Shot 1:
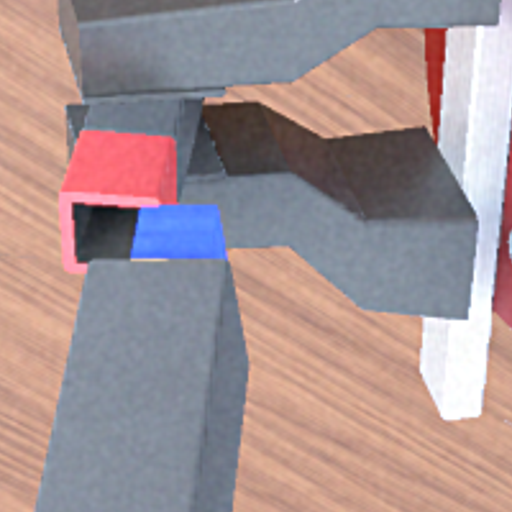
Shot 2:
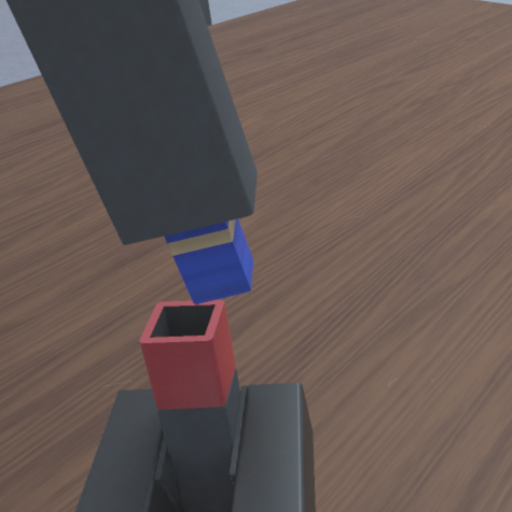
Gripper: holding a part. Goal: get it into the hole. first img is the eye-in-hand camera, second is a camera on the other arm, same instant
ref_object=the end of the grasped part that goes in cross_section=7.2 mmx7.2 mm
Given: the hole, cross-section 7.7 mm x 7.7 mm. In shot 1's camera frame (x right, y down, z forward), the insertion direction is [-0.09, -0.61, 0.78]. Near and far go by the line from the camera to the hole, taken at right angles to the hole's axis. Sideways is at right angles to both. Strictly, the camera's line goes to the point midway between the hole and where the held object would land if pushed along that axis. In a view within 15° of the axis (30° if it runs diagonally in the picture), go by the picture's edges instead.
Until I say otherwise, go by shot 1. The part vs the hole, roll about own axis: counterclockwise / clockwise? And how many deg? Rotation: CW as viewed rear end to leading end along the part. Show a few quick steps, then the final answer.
Across its leading end, its midline runs from (147, 231) to (223, 230)
Matched to the hole, that would run from (147, 228) to (223, 233)
So it's rolled about 6° counterclockwise
Answer: 6° counterclockwise
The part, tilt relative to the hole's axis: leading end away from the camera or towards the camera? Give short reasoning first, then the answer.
If it were straight, the part would be seen about 34° from end-on
It's seen about 44° from end-on
Its rear end leans 44 - 34 = 10° away from the camera, so its leading end points towards the camera
Answer: Towards
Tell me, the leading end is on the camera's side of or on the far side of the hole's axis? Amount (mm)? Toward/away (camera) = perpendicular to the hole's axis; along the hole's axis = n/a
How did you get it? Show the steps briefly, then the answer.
Shot 1: leading end at (185, 231), hole at (111, 235)
Shot 2: leading end at (225, 283), hole at (183, 320)
Let g be the gap along the axis, d the offset away from shot 1's camera, and s the offset to the right in shot 1
s ≈ 6.8 mm
In shot 1 it looks -2.4 mm out along the axis: 0.57 g + 0.82 d - 0.03 s = -2.4
In shot 2 it looks 3.5 mm out along the axis: 0.83 g + 0.31 d - 0.47 s = 3.5
Solving: g = 12.2 mm, d = -11.2 mm
Answer: 11.2 mm to the camera's side
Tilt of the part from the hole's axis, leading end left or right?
Left
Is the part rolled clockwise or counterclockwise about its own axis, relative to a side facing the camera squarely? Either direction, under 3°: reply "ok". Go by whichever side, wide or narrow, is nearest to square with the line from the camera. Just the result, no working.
Counterclockwise
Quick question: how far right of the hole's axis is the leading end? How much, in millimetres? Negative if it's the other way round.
6.8
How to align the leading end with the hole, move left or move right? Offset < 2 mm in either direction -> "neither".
Left
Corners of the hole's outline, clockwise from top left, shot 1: (71, 201), (147, 207), (150, 268), (75, 263)
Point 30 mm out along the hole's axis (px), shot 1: (58, 415)
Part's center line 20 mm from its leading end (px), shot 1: (160, 385)
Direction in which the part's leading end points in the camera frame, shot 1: [-0.07, -0.74, 0.66]
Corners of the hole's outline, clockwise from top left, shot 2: (163, 306), (215, 304), (204, 335), (149, 337)
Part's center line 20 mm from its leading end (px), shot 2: (168, 142)
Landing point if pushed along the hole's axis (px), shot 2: (238, 358)
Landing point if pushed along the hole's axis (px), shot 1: (200, 165)
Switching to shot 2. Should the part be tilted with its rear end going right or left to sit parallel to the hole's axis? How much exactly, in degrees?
10° right
